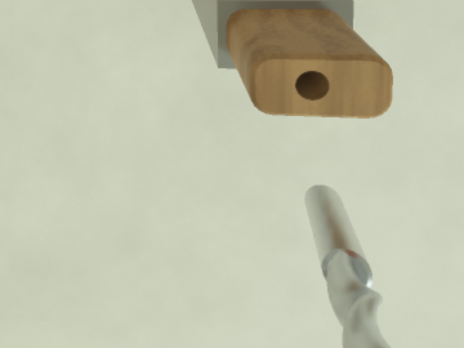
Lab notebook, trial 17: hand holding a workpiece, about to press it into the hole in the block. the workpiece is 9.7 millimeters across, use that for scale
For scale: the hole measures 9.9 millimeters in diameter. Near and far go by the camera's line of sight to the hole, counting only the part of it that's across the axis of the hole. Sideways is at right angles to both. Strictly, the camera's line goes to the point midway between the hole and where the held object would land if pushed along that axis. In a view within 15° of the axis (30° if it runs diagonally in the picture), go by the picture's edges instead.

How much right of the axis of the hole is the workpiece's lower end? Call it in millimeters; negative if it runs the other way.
-14.6
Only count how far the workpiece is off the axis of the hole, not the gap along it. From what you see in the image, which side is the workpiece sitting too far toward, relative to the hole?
The left
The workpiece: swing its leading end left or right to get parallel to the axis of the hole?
left
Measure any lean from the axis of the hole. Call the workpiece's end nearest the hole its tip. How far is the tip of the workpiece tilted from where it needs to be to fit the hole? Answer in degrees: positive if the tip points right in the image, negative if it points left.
+2°
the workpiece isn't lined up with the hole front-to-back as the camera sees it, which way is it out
back, away from the camera
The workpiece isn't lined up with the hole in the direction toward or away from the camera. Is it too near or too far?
Too far
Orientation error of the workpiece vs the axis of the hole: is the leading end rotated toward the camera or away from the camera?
away
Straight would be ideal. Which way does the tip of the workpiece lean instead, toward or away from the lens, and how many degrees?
Away from the lens, 19°
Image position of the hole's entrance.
(312, 85)
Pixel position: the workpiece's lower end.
(323, 201)
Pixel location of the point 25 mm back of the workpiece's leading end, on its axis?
(333, 232)
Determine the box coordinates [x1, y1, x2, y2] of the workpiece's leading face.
[308, 187, 338, 215]
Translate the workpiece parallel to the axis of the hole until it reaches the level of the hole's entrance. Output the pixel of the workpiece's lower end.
(301, 159)
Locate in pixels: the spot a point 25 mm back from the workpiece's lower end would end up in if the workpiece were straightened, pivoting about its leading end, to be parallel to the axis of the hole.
(354, 262)
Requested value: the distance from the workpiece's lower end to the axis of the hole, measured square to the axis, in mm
25.6
